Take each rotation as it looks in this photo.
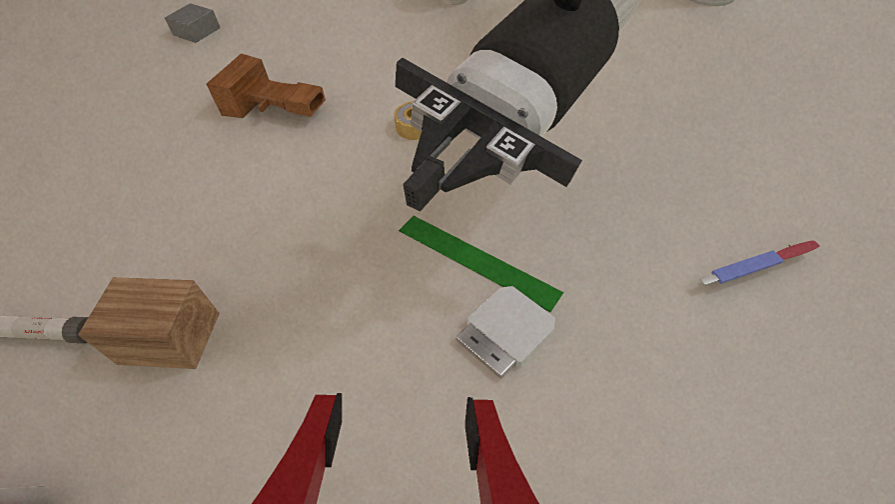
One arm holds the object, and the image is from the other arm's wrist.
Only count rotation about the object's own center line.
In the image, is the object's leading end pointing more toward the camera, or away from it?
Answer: Toward
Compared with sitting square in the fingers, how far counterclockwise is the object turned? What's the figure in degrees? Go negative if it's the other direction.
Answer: +13
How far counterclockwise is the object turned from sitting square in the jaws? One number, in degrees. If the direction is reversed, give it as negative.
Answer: +13
